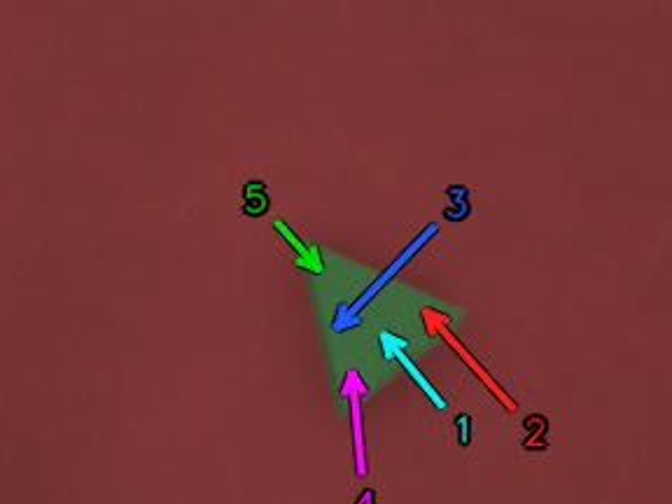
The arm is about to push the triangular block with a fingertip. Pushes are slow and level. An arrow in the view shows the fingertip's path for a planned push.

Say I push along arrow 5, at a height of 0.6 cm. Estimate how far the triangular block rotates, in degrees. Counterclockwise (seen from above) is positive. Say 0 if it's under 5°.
0
